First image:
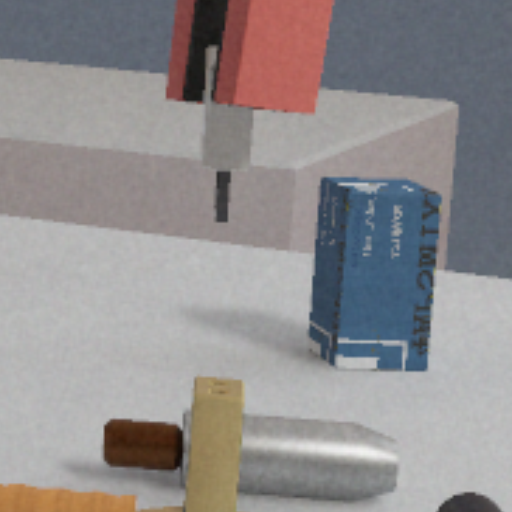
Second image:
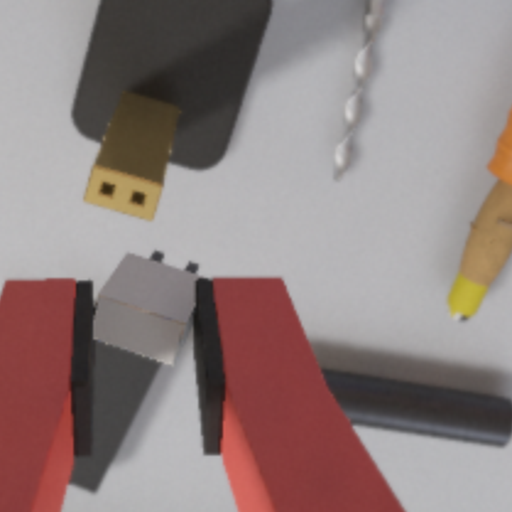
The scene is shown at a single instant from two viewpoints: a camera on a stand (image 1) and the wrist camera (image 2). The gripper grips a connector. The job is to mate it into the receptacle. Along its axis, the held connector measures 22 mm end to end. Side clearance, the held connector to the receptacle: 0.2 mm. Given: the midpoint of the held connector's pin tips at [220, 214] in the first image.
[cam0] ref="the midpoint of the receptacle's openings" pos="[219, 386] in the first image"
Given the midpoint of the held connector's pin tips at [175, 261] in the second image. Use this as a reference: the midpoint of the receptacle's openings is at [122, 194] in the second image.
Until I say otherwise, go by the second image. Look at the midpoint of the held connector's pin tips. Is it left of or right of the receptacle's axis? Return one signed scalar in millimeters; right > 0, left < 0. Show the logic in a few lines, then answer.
Leading end at [175, 261], receptacle at [122, 194]
Gap along the axis ≈ 21.8 mm
Pushed straight in, it lands at [184, 203]
Its miss has a component of 62.7 px right
Scale that way ≈ 6.33 px/mm
Offset = 62.7 / 6.33 = 9.9 mm
Answer: 9.9
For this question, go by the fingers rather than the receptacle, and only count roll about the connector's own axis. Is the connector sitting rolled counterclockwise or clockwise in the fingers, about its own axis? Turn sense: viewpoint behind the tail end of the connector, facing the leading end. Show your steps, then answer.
Across its leading end, its midline runs from [153, 254] to [198, 269]
Square in the fingers, that would run from [152, 259] to [199, 263]
So it's rolled about 14° clockwise
Answer: Clockwise
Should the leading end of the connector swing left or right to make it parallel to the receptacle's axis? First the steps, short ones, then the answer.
Leading end at [175, 261]
20 mm back along its center line: [140, 322]
If it were straight, that would be at [165, 331]
The difference has a component of 25.7 px left
At about 8.2 px/mm, that's 25.7 / 8.2 = 3.1 mm
Its tail end leans asin(3.1 / 20) = 9° that way, so its leading end points right
Answer: Left
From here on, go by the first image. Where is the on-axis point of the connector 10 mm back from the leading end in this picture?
[225, 144]
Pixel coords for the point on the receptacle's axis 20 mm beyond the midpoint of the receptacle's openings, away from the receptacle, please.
[229, 240]
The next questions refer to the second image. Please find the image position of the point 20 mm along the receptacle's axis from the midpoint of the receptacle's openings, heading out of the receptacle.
[106, 245]
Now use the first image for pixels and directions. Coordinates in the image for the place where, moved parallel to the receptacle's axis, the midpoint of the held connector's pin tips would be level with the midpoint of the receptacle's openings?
[209, 370]
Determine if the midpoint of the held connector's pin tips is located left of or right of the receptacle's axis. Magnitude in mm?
1.4 mm left
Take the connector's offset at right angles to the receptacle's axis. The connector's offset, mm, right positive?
-1.4 mm
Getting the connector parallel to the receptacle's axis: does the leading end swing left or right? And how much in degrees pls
0°
